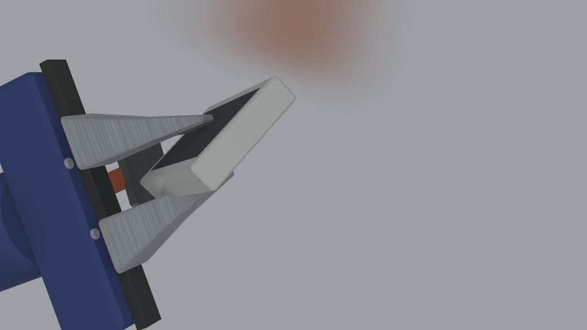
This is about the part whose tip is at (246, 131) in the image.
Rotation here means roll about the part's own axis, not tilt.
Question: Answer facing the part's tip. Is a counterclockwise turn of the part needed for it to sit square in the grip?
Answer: No

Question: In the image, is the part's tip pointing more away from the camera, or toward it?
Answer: Toward
